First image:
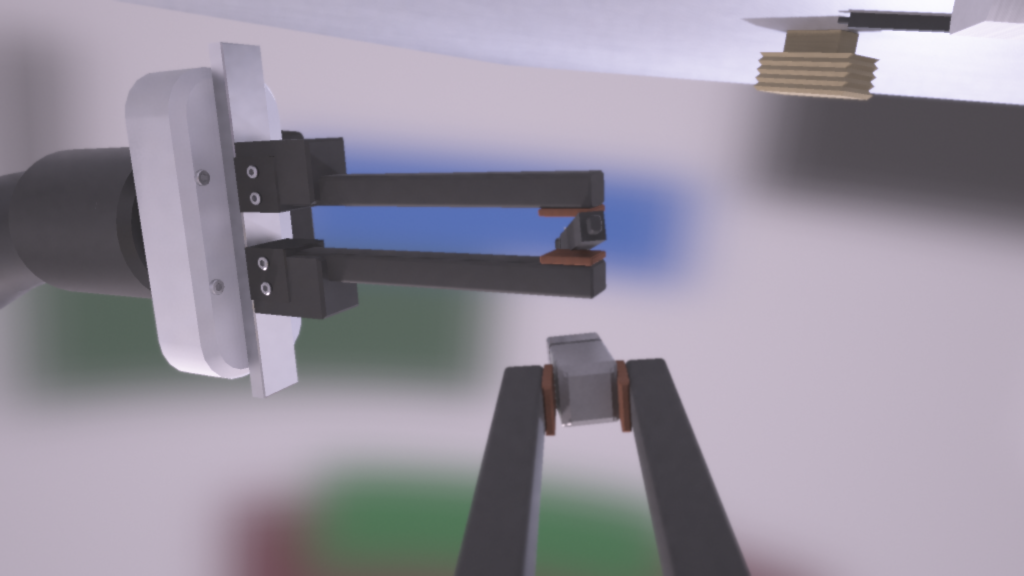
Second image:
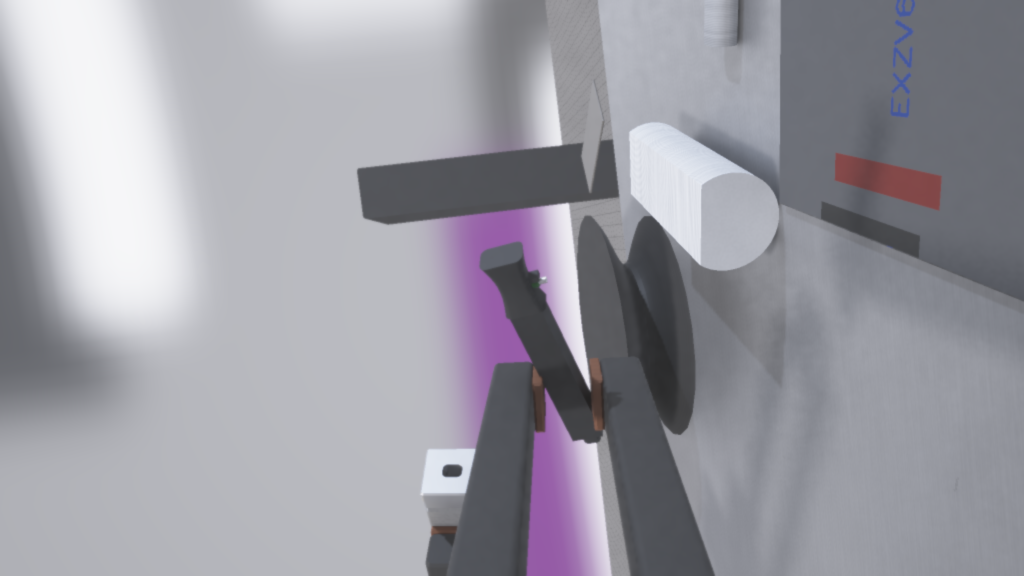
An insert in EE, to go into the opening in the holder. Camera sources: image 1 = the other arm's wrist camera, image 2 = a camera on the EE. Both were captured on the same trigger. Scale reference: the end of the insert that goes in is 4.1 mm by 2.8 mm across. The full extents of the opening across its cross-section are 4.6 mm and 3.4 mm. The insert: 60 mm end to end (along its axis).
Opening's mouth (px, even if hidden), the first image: (573, 361)
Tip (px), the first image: (595, 223)
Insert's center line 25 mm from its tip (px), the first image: (580, 236)
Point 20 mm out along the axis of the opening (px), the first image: (562, 338)
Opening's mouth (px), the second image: (452, 470)
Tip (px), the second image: (593, 439)
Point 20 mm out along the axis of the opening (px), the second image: (439, 417)
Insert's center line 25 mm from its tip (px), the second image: (560, 373)
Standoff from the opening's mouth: 1 mm
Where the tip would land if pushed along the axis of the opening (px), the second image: (593, 442)
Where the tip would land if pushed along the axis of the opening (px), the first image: (596, 224)
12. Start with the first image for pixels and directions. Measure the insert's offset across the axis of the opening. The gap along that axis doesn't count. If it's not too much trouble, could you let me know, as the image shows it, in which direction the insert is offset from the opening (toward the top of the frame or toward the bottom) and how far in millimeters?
Toward the top of the frame, 33 mm
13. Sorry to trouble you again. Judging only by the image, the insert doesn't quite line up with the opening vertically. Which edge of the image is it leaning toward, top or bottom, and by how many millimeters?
Top, 33 mm
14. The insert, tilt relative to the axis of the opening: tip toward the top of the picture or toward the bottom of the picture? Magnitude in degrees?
15.5° up
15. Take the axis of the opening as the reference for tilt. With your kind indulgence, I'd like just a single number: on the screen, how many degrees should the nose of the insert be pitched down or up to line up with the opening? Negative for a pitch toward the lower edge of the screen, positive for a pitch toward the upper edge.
-15.5°
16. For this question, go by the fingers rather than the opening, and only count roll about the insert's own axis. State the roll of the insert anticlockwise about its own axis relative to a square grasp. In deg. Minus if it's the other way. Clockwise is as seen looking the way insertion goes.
-1.7
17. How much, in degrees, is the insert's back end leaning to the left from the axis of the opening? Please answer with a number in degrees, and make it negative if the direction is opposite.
-0.7
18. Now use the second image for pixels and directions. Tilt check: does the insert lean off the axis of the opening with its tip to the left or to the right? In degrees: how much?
15.4° right
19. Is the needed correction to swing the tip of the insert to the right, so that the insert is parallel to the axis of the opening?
No
